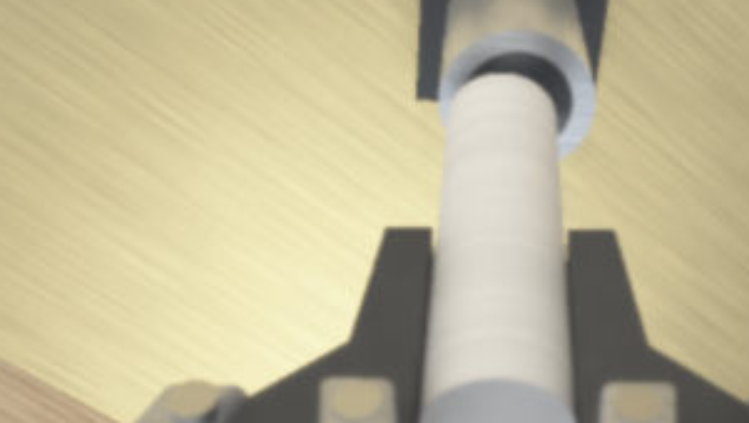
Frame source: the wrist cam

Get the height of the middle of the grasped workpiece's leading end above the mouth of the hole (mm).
3 mm
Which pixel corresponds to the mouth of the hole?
(517, 103)
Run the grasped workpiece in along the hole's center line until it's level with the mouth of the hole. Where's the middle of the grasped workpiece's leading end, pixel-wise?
(501, 110)
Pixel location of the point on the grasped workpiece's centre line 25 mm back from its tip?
(500, 232)
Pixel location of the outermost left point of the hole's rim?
(461, 106)
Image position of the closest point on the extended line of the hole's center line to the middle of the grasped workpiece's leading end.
(517, 114)
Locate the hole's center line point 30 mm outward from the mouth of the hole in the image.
(523, 210)
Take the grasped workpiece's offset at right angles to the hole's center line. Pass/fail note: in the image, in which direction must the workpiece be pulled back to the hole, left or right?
Right
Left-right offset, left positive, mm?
2 mm
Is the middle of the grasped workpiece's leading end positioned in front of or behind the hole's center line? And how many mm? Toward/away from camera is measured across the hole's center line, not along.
Behind, 1 mm
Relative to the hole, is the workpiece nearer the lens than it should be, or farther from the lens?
Farther
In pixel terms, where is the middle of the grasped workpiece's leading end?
(501, 120)
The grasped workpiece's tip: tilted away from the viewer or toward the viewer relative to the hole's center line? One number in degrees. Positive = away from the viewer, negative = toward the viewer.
-8
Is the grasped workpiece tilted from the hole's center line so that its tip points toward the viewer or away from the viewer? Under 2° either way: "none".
Toward
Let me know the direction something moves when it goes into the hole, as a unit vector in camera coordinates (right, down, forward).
[-0.02, -0.51, 0.86]
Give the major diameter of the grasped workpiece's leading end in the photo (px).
109 px
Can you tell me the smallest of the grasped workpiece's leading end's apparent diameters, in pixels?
90 px
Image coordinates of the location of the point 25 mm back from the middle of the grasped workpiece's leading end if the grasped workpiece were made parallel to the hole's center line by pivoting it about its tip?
(504, 211)
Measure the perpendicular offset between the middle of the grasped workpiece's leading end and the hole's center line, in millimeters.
3 mm
